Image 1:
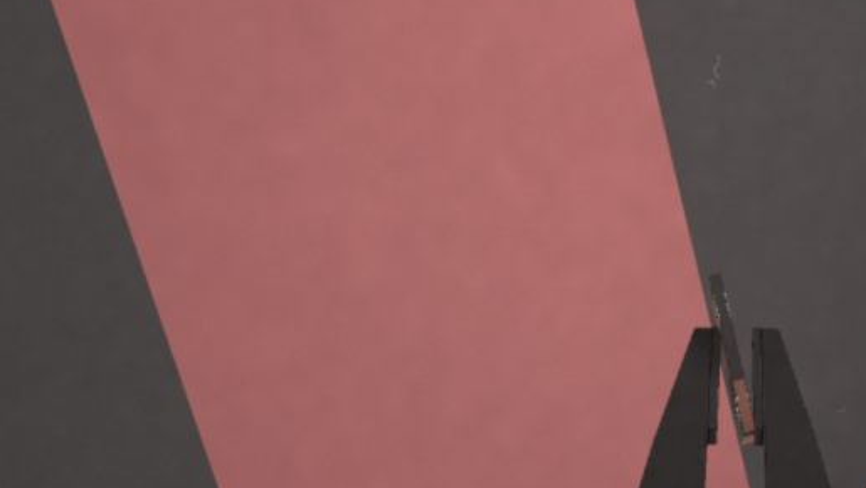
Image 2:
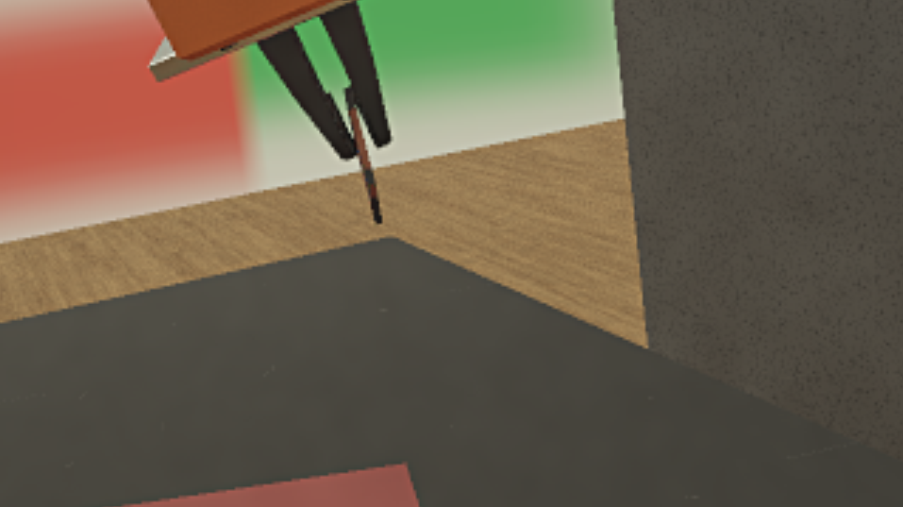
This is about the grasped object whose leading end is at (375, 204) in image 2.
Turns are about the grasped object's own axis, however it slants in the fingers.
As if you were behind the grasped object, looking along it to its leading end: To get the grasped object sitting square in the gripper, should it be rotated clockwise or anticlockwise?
clockwise
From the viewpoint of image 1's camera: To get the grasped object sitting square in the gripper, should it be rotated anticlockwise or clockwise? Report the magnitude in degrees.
clockwise, 14.8°
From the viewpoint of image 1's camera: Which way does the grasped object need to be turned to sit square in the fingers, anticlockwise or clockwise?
clockwise
